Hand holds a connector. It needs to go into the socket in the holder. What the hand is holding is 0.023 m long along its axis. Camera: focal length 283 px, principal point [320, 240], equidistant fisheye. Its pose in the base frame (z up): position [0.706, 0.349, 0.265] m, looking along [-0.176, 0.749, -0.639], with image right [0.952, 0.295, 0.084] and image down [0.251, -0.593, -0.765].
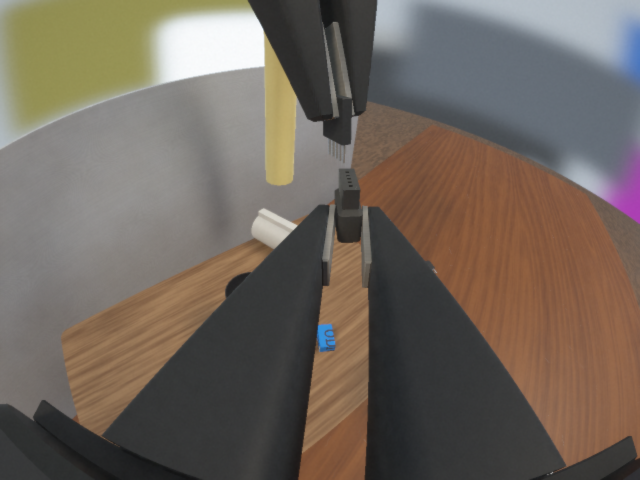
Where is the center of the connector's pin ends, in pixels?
[336, 158]
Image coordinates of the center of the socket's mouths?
[348, 178]
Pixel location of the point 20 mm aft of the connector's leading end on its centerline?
[336, 104]
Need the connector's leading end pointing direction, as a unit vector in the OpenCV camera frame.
[0.02, 0.80, 0.60]
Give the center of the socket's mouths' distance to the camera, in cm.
10.2 cm
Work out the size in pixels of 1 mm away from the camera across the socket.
1.3
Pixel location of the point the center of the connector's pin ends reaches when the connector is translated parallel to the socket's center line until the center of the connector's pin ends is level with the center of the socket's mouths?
[336, 171]
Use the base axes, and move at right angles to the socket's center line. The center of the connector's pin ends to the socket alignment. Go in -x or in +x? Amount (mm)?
+x, 5.6 mm
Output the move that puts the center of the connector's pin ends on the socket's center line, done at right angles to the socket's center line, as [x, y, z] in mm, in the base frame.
[5.6, -3.7, 0.3]
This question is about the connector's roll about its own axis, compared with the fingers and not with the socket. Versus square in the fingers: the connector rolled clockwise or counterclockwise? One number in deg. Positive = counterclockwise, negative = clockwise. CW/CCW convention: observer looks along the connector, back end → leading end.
0
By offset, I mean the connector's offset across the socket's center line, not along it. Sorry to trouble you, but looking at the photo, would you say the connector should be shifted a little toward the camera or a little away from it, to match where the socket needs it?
toward
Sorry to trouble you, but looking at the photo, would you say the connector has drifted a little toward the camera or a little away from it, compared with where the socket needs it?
away
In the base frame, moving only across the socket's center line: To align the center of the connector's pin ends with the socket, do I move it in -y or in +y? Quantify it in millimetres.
-y, 3.7 mm
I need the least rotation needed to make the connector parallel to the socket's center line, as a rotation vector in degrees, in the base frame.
[4, 1, 0]
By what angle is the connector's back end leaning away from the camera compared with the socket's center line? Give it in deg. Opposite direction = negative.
+4
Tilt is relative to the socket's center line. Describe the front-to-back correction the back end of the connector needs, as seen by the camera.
Leaning toward the camera
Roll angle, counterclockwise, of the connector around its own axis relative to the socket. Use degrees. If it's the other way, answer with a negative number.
+25
